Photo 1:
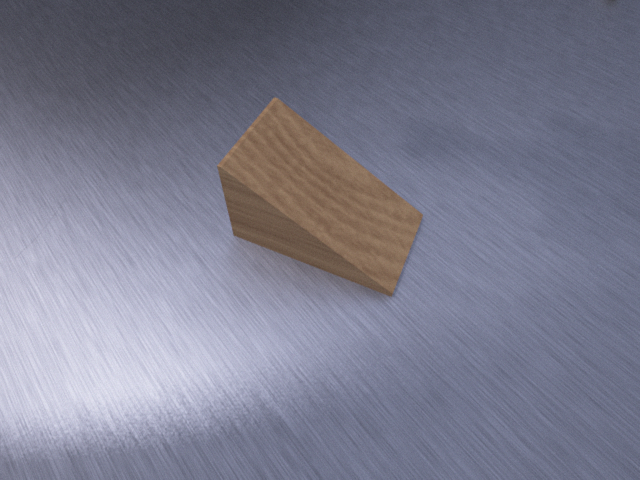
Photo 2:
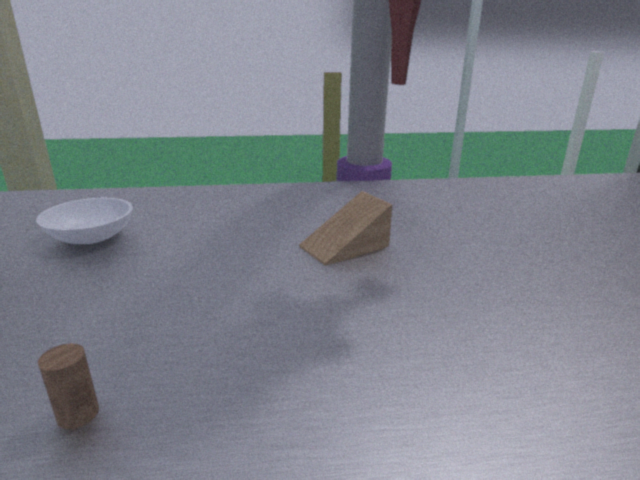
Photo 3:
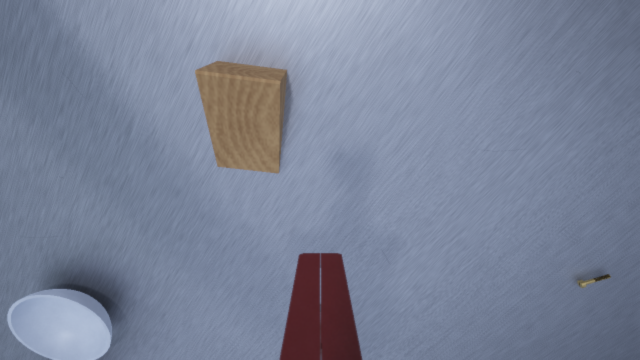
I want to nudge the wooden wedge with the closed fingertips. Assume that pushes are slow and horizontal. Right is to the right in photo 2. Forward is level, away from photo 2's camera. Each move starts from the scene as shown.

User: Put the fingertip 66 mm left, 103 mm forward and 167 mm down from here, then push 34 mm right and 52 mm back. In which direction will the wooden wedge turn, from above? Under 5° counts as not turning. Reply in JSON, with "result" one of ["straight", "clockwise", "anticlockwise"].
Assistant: {"result": "straight"}

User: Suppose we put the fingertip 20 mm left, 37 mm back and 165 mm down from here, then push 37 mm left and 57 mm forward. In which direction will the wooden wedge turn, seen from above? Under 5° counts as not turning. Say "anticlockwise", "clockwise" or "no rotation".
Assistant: clockwise

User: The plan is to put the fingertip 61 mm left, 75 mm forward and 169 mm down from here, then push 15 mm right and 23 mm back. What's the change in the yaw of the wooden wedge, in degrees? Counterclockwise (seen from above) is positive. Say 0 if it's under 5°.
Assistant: 13

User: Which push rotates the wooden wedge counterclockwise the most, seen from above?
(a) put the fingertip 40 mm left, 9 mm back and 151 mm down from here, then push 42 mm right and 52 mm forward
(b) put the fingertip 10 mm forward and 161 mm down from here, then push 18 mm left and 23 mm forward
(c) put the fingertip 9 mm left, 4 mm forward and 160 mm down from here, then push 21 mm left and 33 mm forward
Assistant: (a)

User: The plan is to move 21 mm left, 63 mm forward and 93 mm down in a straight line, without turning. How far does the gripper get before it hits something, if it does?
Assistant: All the way

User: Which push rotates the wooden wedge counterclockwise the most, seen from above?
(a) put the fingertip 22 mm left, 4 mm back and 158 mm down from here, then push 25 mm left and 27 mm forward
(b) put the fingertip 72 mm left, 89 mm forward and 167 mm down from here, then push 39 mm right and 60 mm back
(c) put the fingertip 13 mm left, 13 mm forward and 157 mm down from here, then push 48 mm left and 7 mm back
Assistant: (b)
